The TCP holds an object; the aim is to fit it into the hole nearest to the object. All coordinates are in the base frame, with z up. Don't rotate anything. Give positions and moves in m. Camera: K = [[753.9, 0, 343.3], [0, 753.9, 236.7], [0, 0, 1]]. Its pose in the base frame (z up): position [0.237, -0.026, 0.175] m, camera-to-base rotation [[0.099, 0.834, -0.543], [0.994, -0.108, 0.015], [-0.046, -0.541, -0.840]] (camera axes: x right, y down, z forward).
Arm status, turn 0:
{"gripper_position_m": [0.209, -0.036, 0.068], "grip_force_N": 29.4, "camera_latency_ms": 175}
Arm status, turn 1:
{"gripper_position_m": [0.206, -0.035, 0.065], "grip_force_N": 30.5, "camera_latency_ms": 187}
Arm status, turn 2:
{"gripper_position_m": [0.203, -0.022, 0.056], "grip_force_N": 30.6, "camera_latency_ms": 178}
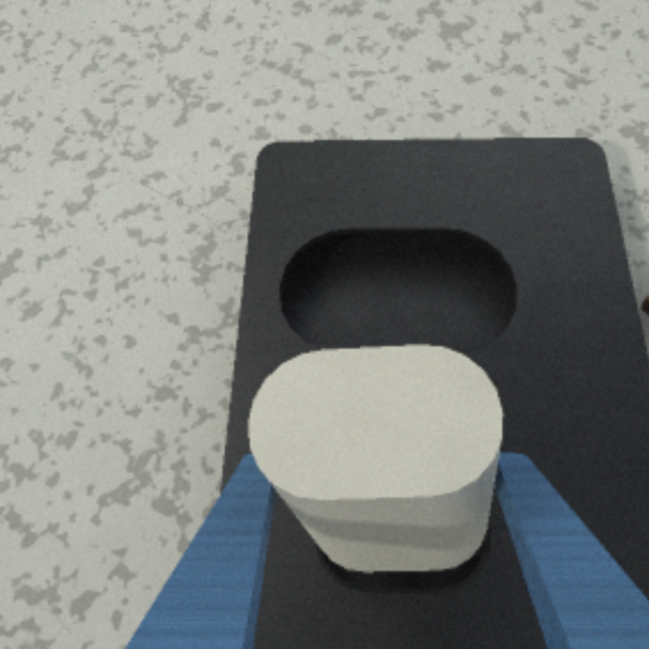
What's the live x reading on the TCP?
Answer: 0.203
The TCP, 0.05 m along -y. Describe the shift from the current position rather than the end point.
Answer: [0.000, -0.050, 0.000]
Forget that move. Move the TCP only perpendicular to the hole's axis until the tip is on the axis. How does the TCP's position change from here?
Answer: [0.001, 0.001, 0.000]
